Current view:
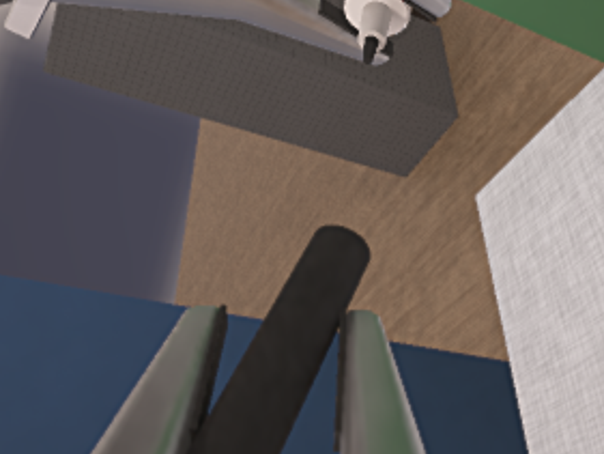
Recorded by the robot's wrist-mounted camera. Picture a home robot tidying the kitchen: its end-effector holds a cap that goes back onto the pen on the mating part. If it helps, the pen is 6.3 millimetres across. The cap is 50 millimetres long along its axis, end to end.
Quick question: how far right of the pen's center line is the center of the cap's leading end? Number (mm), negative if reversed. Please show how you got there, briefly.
Leading end at (342, 247), pen at (367, 61)
Gap along the axis ≈ 41.5 mm
Pushed straight on, it lands at (375, 62)
Its miss has a component of 8.0 px right
Scale that way ≈ 5.11 px/mm
Offset = 8.0 / 5.11 = 1.6 mm
Answer: 1.6
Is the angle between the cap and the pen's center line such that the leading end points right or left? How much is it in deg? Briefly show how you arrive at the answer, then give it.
Leading end at (342, 247)
30 mm back along its center line: (257, 409)
If it were straight, that would be at (306, 444)
The difference has a component of 53.0 px left
At about 7.8 px/mm, that's 53.0 / 7.8 = 6.8 mm
Its back end leans asin(6.8 / 30) = 13° that way, so its leading end points right
Answer: right, 13°
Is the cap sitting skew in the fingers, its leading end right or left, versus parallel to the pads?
right
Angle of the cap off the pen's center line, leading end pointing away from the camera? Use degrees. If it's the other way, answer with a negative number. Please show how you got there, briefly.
If it were straight, the cap would be seen about 62° from end-on
It's seen about 49° from end-on
Its back end leans 62 - 49 = 13° towards the camera, so its leading end points away from the camera
Answer: 13
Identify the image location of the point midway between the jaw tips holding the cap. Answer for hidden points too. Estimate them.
(284, 315)
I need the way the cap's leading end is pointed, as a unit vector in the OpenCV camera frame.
[0.30, -0.59, 0.75]
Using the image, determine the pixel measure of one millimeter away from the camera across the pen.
3.6
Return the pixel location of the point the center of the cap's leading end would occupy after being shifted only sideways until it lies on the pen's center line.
(332, 245)
